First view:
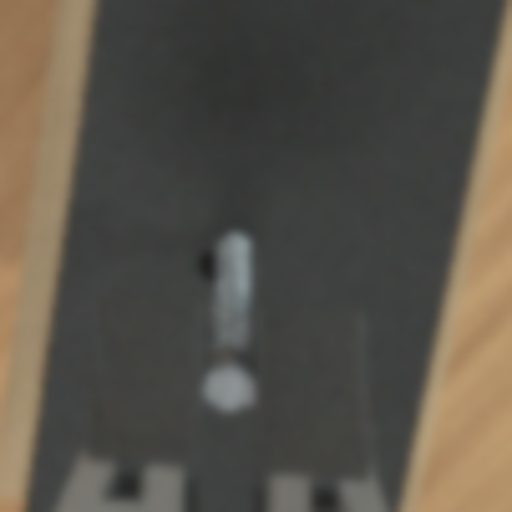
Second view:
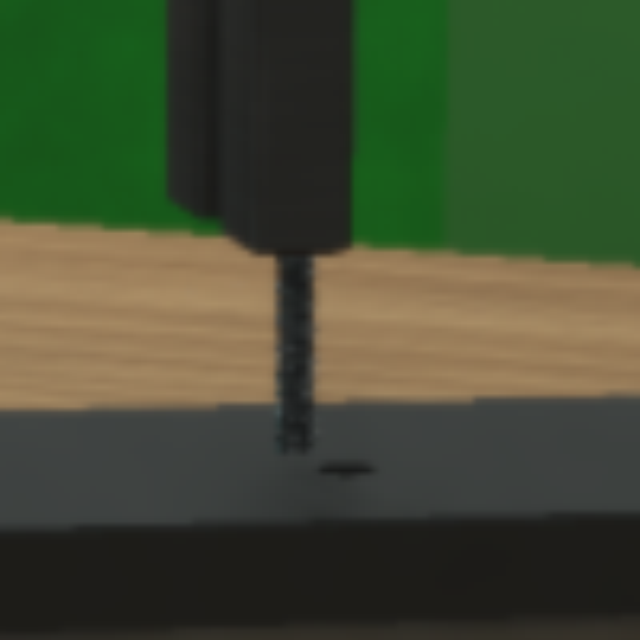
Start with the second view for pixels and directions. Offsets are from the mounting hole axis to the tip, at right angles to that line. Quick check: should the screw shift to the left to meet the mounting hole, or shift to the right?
It should shift to the right.
